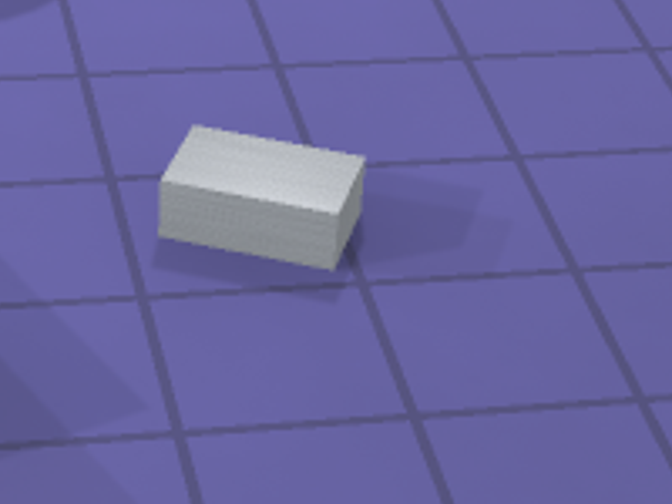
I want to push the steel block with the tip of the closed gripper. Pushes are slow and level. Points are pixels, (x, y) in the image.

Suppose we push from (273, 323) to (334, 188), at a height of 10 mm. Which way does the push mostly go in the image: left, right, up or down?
up

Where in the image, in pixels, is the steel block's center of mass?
(262, 196)

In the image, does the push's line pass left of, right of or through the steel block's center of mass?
Right of it

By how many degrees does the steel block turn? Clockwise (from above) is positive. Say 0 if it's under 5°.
-45
